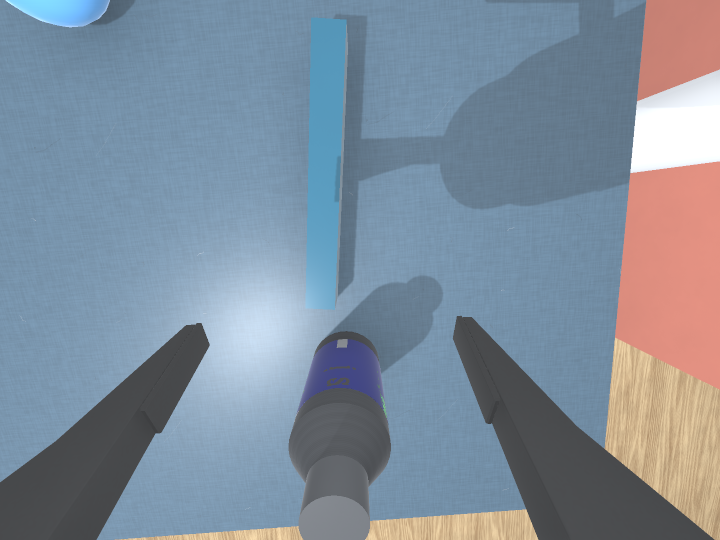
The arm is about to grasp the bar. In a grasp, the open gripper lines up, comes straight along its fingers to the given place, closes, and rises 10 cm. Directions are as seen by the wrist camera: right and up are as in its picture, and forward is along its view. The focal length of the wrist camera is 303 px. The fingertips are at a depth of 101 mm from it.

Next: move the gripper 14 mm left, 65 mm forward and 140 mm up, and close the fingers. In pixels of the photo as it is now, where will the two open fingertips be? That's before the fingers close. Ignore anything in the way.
(240, 53) and (391, 49)

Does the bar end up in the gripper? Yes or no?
No

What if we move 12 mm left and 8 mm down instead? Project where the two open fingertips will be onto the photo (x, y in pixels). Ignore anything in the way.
(169, 357) and (417, 350)

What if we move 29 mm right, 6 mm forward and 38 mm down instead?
(295, 436) and (528, 429)

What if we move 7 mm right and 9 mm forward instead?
(239, 329) and (466, 322)

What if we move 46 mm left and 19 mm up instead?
(68, 276) and (317, 270)

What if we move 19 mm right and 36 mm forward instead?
(289, 316) and (472, 311)

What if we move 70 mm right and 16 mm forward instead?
(409, 325) and (623, 319)

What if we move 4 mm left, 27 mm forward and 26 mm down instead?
(228, 381) and (423, 375)
